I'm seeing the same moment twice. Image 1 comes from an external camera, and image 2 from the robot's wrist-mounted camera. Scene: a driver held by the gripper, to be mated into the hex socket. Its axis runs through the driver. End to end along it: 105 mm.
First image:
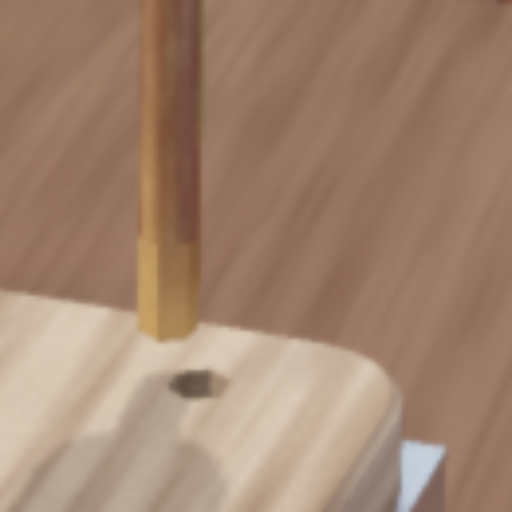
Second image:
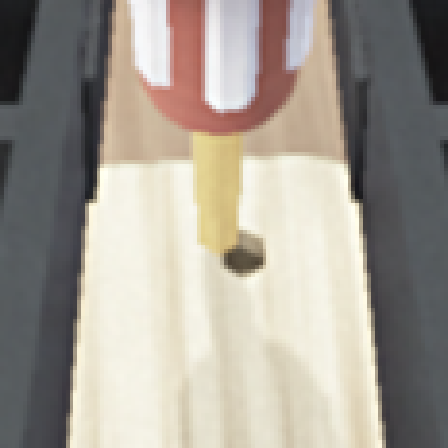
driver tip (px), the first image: [168, 331]
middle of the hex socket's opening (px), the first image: [199, 384]
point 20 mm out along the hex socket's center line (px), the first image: [196, 192]
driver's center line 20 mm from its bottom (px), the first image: [170, 133]
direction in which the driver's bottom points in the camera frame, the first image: [0.00, 0.93, 0.37]
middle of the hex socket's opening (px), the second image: [243, 253]
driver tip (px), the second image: [217, 233]
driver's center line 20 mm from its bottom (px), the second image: [218, 155]
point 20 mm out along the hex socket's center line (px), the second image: [246, 188]
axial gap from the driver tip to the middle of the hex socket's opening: 4.6 mm
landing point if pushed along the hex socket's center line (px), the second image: [217, 247]
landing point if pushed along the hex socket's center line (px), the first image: [169, 374]

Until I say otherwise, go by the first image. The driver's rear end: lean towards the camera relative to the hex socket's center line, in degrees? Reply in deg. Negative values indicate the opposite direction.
-3

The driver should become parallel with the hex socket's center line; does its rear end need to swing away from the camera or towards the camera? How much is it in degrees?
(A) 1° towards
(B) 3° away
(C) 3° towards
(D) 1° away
C

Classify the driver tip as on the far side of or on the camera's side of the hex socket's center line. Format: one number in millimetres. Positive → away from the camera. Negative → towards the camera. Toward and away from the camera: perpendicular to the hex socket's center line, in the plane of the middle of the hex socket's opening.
1.9

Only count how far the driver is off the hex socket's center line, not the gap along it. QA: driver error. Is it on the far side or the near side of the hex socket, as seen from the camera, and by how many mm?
Far side, 1.9 mm

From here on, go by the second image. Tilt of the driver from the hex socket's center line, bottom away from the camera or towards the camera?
towards

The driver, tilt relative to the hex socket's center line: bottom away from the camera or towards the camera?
towards
